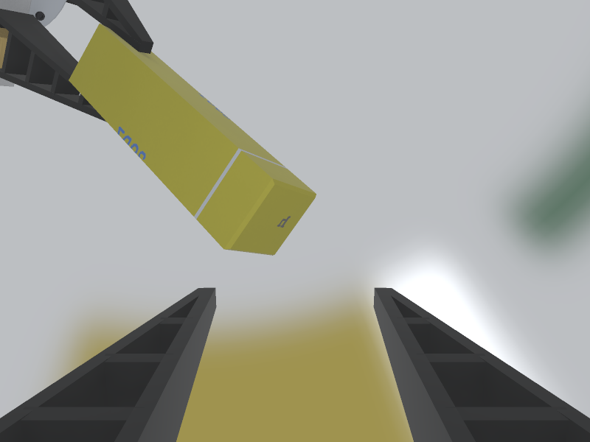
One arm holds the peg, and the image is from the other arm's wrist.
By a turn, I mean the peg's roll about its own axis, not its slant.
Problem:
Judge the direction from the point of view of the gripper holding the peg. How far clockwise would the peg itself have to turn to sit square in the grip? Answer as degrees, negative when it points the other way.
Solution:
+14
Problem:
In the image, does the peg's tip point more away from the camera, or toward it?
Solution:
Toward
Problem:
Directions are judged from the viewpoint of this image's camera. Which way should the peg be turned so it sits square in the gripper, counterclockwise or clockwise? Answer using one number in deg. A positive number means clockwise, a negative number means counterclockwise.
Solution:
-14
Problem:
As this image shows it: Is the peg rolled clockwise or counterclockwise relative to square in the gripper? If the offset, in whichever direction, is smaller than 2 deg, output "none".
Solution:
Clockwise
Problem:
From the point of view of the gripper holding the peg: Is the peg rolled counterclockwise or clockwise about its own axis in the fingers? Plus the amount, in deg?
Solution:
Counterclockwise, 14 deg
